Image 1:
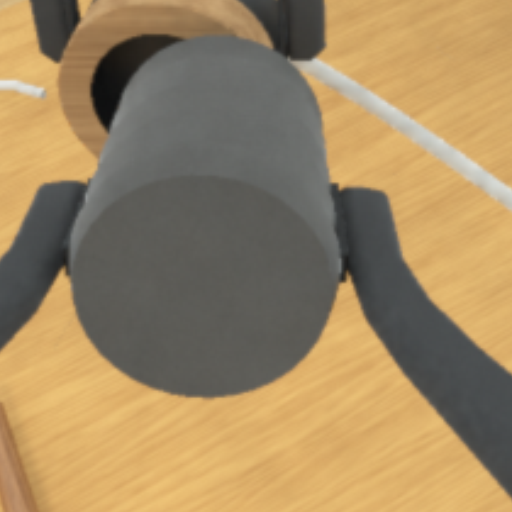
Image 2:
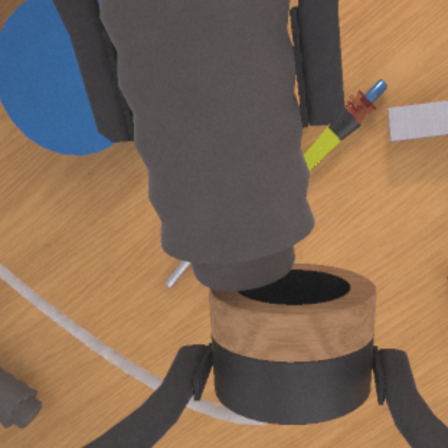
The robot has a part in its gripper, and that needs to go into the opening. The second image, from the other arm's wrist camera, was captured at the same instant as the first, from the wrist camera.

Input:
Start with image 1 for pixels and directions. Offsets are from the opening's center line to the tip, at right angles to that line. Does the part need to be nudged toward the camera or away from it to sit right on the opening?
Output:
Away from it
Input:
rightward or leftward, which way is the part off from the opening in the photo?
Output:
rightward
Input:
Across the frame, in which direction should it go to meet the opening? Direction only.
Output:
left
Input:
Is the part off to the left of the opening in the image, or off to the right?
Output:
It's off to the right.
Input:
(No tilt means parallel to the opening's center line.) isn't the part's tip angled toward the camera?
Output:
no
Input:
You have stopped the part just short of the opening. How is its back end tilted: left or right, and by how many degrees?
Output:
Right, 3°
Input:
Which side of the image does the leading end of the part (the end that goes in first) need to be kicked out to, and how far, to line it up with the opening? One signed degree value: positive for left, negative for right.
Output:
-3°
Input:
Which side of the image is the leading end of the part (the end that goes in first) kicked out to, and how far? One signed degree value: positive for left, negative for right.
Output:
3°
